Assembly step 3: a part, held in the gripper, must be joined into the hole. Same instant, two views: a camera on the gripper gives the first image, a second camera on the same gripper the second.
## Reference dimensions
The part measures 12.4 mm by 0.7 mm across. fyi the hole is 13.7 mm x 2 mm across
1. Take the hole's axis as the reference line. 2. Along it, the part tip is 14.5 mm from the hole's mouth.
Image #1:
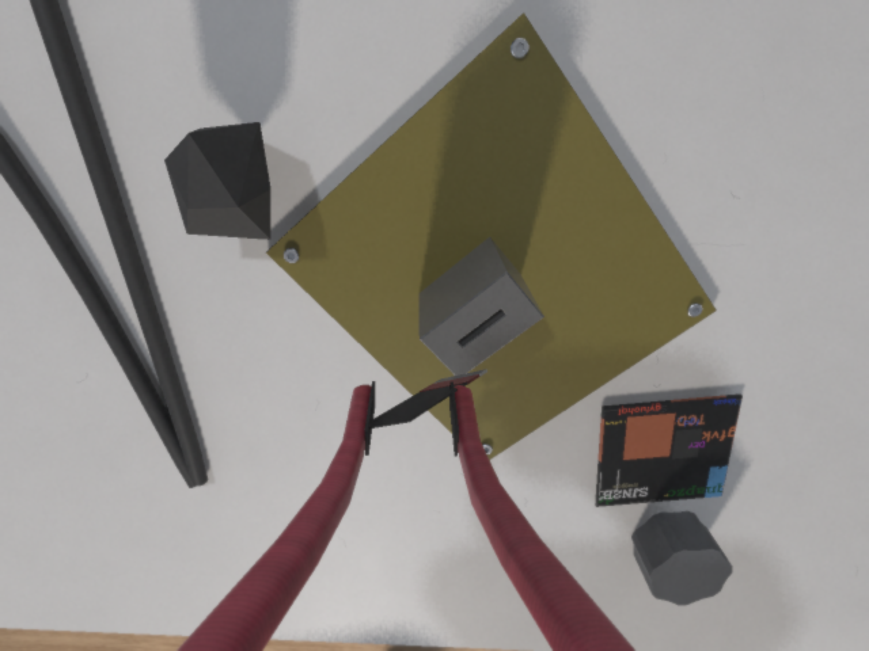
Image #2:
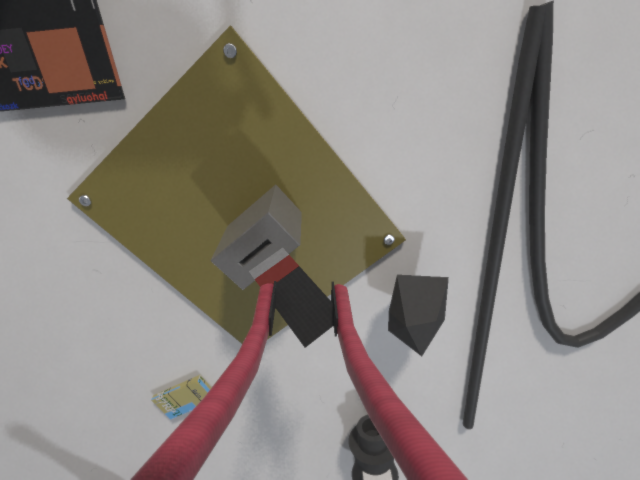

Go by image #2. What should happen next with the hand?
Tilt the part's rear end 33° left and 2° closer to the camera, pivoting on its tip. Turn it 17° counterclockwise, as seen from its rear end. Shift the part 4 mm left and 6 mm farther from the camera. Then slide it straight in.
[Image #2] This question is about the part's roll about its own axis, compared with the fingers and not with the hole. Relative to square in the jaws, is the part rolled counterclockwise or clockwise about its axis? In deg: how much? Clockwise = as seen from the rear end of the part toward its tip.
counterclockwise, 22°
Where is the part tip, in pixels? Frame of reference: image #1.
[463, 375]
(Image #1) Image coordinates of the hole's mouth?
[481, 328]
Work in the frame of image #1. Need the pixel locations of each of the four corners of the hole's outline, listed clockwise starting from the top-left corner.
[457, 341], [501, 309], [505, 314], [462, 347]
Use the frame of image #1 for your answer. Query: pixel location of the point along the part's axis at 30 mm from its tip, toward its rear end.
[389, 421]
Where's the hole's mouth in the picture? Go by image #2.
[254, 253]
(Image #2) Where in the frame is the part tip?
[266, 259]
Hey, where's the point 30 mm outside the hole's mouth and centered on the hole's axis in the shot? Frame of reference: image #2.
[240, 303]
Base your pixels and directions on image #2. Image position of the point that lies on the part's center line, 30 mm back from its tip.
[320, 325]
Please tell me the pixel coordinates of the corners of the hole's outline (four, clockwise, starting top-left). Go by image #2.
[238, 263], [267, 239], [271, 243], [242, 266]
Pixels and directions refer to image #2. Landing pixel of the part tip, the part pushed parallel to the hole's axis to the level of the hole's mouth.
[270, 239]
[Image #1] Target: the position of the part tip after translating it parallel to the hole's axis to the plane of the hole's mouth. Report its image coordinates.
[458, 346]
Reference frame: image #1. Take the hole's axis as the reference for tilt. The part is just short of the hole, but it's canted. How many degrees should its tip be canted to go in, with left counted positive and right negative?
+28°
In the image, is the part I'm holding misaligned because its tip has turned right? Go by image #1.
Yes
